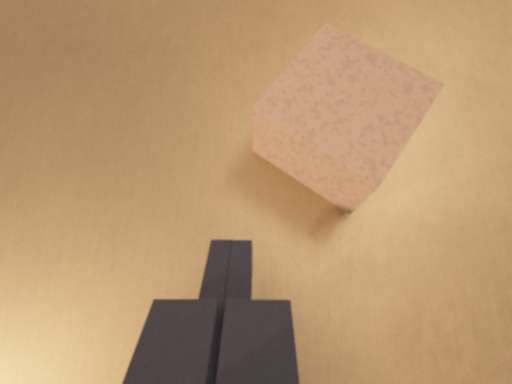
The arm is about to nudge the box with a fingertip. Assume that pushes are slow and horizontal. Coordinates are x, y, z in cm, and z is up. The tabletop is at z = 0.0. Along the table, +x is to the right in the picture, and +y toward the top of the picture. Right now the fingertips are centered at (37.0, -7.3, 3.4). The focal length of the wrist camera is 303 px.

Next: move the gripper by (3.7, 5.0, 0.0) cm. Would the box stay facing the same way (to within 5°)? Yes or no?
Yes

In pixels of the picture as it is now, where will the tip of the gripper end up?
(321, 136)

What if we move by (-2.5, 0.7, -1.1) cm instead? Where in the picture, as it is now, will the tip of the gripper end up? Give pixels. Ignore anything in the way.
(175, 241)

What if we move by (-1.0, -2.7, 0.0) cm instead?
(201, 331)

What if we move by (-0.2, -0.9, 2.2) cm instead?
(219, 273)

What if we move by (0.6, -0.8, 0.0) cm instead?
(247, 274)

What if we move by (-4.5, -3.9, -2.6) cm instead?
(126, 357)

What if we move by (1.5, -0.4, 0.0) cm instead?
(272, 263)

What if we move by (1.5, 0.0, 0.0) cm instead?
(273, 252)
